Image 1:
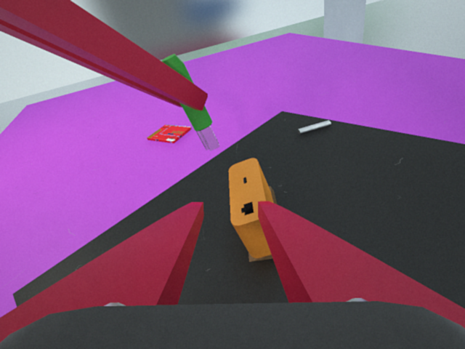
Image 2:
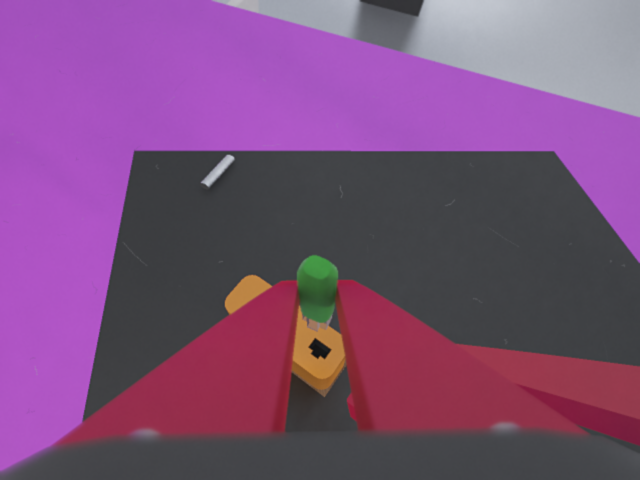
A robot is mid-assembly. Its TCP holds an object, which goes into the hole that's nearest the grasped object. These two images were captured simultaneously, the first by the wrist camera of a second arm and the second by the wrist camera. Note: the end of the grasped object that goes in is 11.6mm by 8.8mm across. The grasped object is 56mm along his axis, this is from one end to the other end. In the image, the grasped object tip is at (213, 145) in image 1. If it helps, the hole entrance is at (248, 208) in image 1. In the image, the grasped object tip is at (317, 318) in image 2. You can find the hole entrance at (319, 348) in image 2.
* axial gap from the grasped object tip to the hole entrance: 58.2 mm

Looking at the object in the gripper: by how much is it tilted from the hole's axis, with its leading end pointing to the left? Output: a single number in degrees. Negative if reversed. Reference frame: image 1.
0

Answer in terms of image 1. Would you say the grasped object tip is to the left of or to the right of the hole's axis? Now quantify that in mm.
left, 1.3 mm
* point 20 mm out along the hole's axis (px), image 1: (238, 189)
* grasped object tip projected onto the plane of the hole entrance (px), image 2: (317, 349)
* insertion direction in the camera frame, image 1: [0.38, 0.75, 0.54]
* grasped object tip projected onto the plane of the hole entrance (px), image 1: (246, 208)
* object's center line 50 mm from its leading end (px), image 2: (317, 274)
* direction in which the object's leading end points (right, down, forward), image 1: [0.38, 0.75, 0.54]

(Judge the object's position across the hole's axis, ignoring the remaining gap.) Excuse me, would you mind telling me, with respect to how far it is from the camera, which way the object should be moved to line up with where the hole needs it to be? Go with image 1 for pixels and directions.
Nearer the camera
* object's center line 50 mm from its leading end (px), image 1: (174, 68)

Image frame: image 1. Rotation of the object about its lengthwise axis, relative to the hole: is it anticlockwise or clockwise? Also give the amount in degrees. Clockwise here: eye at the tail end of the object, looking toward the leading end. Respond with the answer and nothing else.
anticlockwise, 11°

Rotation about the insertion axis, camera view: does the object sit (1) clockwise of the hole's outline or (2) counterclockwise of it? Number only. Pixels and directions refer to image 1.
2
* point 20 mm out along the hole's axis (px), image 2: (320, 339)

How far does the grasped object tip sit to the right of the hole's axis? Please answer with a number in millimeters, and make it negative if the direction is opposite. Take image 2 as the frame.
-1.5
